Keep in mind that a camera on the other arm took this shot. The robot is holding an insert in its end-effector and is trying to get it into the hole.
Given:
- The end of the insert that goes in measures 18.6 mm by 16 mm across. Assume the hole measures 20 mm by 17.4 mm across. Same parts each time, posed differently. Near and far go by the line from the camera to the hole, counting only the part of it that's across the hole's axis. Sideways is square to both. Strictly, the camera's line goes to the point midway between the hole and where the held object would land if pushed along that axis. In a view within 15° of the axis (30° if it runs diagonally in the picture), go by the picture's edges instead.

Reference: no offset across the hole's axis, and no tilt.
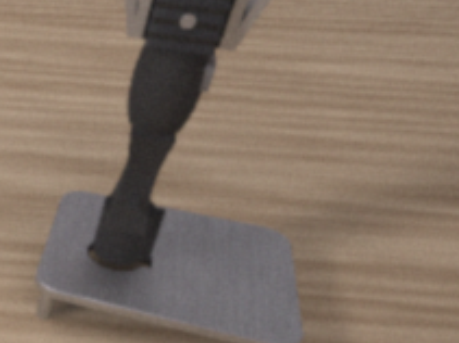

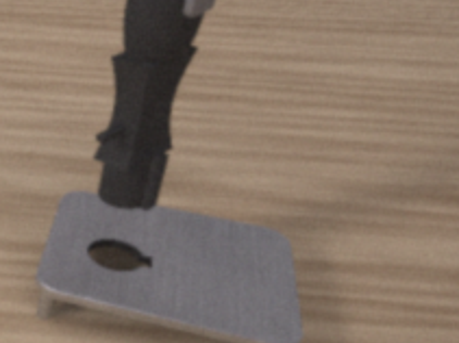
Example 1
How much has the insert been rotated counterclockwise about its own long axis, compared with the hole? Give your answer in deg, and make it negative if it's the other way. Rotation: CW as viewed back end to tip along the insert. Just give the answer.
-30.4
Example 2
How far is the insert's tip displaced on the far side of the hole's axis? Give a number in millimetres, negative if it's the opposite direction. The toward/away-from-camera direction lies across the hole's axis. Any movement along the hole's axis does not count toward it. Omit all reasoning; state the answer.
2.5

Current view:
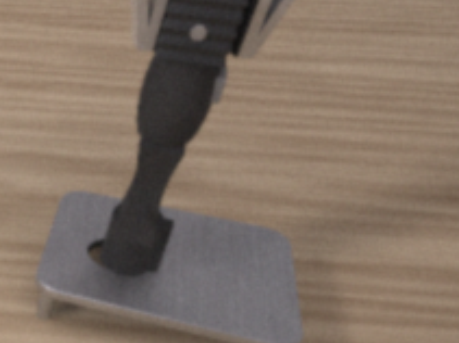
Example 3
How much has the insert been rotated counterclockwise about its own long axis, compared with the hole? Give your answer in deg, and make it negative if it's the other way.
-1.1
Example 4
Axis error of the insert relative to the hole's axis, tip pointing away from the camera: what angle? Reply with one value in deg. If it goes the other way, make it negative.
0.0
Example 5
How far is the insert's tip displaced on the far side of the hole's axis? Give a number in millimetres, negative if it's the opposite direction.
-3.2

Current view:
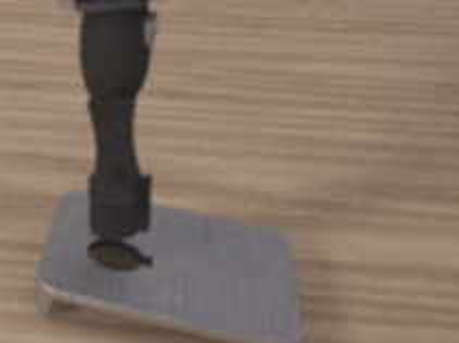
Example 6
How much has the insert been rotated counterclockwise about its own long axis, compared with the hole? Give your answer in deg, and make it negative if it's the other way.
-1.5
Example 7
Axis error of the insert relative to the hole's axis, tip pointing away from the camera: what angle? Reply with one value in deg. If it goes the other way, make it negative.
-1.0

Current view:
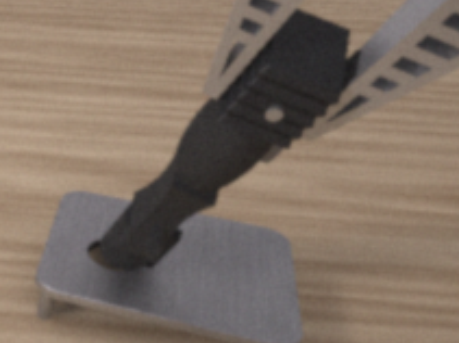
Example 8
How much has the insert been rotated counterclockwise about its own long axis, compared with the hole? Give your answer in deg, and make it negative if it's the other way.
-1.0
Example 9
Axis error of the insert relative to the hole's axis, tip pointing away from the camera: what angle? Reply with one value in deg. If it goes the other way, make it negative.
18.7
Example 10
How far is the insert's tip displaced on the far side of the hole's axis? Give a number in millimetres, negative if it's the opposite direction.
-2.1

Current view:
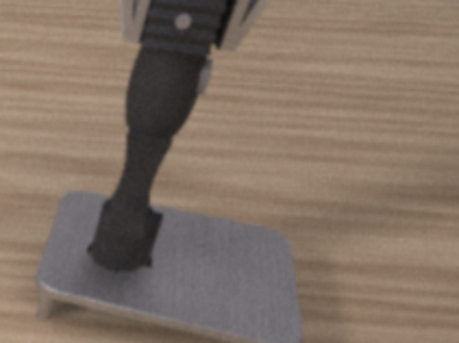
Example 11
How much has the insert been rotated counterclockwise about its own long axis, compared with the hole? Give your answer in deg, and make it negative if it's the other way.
-1.4
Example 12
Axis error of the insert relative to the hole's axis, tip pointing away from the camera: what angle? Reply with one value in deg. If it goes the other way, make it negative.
-2.3
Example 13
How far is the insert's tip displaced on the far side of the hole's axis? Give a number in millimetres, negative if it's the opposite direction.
-1.9

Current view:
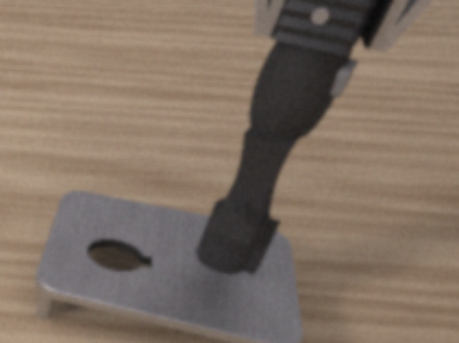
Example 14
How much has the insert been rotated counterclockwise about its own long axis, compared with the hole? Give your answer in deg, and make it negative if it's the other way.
-17.2
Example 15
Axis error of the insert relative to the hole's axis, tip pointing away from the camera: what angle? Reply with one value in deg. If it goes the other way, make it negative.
0.4

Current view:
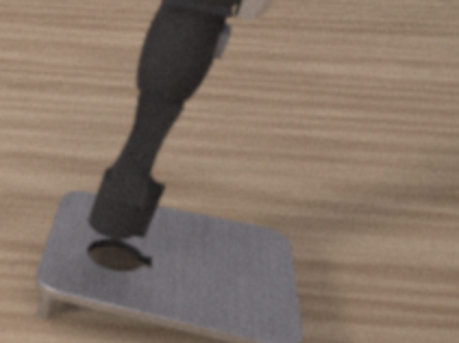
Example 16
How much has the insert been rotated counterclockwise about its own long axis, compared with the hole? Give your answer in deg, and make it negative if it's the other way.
-1.6
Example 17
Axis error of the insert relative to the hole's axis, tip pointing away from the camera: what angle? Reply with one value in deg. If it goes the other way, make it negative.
-2.7
